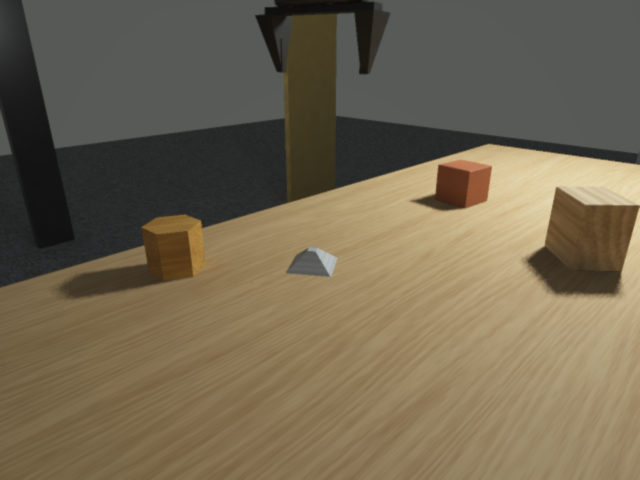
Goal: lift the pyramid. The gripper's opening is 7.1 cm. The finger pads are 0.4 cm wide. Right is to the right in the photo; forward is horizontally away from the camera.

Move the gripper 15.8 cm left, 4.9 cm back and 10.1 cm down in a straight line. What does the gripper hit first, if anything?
Nothing
